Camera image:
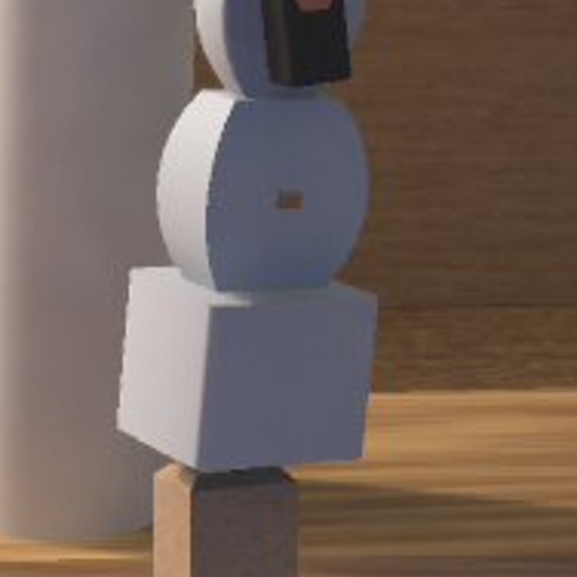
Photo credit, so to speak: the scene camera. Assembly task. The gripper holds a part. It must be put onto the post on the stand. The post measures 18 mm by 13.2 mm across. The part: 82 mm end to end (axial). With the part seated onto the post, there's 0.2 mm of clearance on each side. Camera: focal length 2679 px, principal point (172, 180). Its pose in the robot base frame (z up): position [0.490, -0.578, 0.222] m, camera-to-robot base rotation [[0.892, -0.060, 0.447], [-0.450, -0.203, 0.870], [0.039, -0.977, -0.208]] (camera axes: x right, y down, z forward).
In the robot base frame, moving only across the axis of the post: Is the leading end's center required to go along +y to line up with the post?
yes
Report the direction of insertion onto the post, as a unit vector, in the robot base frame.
[0.00, -0.10, -1.00]
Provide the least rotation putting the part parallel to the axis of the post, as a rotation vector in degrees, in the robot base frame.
[-5, -3, 0]
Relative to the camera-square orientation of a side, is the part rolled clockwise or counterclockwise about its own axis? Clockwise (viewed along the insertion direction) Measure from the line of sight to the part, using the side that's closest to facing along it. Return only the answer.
counterclockwise
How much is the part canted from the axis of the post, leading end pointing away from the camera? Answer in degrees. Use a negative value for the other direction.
3
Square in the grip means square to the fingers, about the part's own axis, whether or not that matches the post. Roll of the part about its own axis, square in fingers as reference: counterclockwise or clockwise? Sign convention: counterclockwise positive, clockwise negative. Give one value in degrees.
14
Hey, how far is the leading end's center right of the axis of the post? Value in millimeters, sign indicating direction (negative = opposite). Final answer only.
2.1
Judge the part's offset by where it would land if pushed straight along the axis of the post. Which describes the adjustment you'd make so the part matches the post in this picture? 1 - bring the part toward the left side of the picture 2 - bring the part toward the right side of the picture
1
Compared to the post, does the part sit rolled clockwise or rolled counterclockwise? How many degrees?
counterclockwise, 7°
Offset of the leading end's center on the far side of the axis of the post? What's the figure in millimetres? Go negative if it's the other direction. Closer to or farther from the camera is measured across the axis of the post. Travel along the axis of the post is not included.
-2.7
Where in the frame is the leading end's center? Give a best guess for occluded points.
(238, 443)
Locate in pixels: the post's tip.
(225, 464)
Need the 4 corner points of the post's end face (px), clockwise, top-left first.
(170, 463), (253, 454), (279, 466), (196, 475)
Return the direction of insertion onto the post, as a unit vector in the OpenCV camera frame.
[0.00, 0.99, 0.12]
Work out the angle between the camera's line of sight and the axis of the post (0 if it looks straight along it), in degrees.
77°
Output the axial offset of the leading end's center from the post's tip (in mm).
3.9 mm
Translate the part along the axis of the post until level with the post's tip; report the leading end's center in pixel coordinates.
(238, 468)
